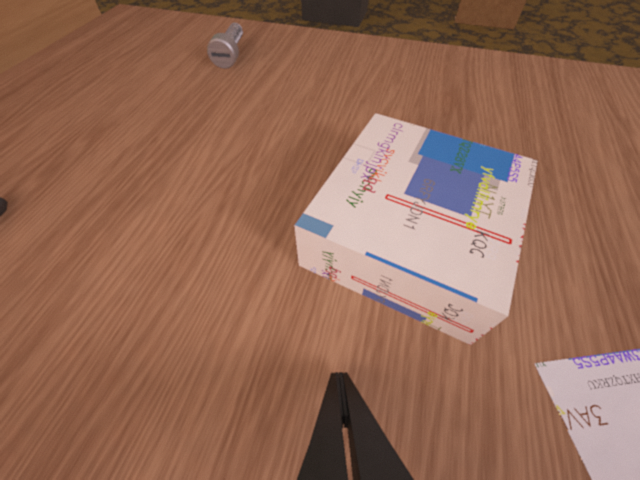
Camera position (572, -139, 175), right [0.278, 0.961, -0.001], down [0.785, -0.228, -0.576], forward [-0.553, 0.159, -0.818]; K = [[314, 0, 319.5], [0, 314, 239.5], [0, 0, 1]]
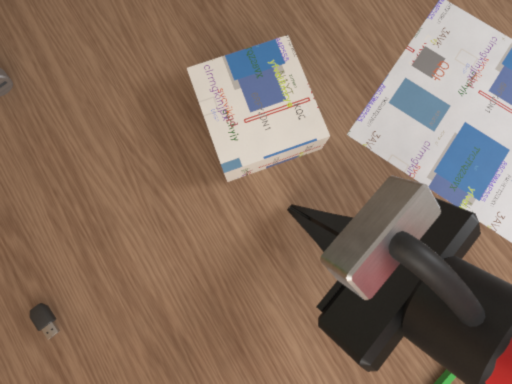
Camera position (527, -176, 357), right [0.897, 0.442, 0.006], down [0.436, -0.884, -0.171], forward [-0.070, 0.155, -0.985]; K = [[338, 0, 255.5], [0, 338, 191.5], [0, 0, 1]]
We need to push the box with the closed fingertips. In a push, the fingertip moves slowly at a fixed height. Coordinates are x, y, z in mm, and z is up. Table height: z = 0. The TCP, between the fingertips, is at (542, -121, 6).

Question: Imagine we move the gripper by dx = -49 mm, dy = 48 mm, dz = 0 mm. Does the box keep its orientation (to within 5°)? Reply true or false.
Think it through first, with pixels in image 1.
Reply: The push goes from (338, 377) to (388, 272).
In image 1, it goes mostly up.
The center of mass is at (416, 213). Projected to the push's height, it's at (411, 228).
The push's line passes through the center of mass.
Pushing up, through the center of mass, slides it with almost no turn.
Answer: true
